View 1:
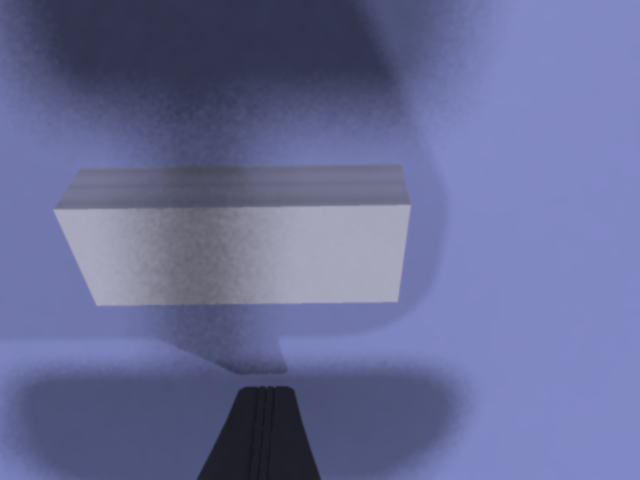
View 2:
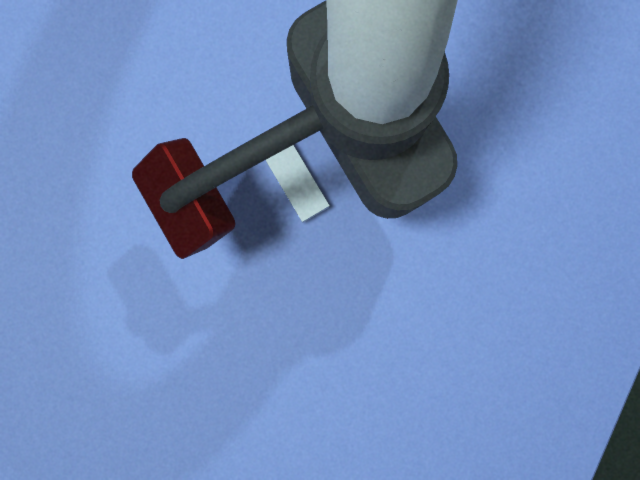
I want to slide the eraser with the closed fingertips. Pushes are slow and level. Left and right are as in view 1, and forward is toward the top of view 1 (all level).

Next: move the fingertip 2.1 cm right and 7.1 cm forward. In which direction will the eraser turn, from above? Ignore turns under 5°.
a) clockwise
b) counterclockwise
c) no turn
b

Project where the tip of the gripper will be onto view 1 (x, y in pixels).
[360, 161]

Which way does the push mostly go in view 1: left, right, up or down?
up

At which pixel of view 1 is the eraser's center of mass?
[244, 236]

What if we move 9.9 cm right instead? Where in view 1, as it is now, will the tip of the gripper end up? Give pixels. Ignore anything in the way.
[634, 387]

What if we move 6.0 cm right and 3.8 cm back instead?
[463, 455]

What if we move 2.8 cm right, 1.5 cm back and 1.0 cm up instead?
[369, 453]
